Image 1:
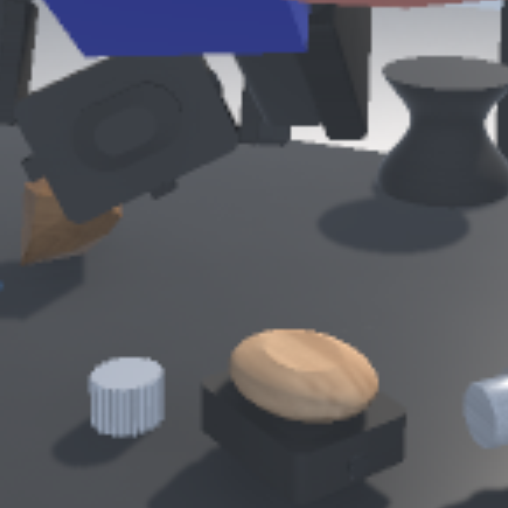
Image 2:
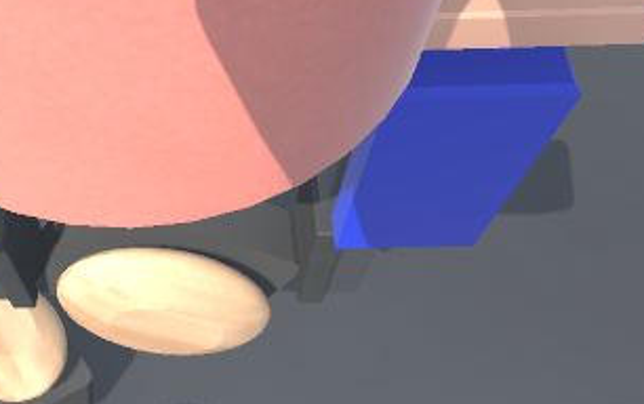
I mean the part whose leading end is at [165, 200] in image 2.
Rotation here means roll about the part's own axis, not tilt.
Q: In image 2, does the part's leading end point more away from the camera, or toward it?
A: Away

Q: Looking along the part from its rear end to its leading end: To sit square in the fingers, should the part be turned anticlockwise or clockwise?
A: Anticlockwise
